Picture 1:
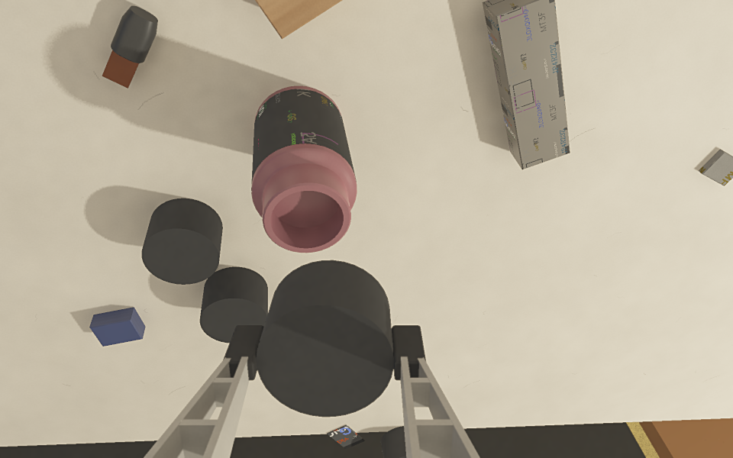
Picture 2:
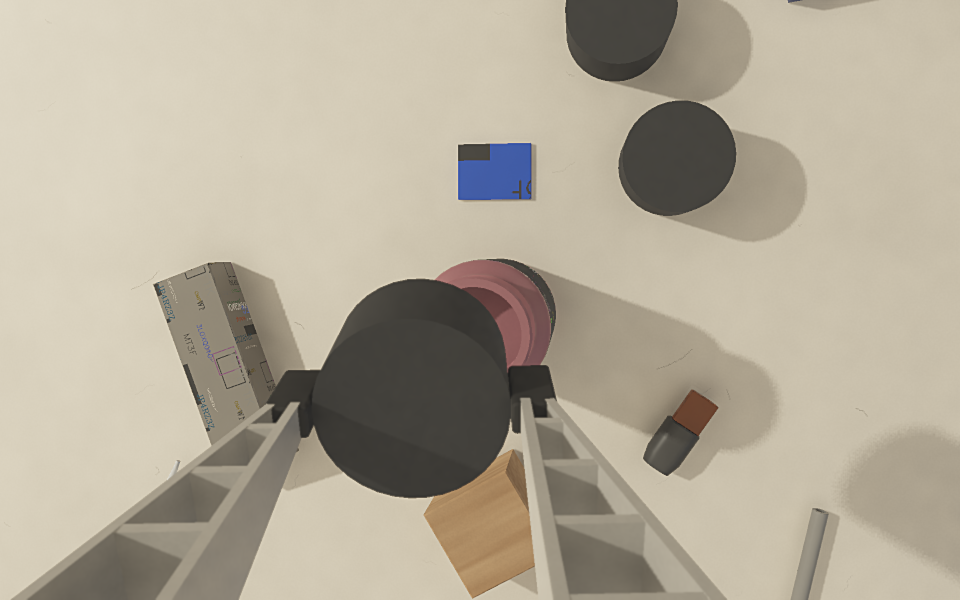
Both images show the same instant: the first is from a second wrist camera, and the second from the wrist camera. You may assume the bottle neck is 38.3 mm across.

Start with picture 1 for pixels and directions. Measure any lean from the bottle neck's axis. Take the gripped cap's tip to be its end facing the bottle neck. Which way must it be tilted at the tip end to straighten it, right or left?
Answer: left
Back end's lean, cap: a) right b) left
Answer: b
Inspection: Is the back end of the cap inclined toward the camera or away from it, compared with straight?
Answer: The back end is inclined 15° toward the camera.
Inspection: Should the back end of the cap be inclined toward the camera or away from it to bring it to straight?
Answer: The back end should be inclined 15° away from the camera.
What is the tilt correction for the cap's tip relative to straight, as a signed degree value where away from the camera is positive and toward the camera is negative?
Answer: -15°
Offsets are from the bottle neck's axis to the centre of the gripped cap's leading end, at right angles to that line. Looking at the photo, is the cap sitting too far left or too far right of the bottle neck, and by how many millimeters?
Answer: Too far right, 5 mm
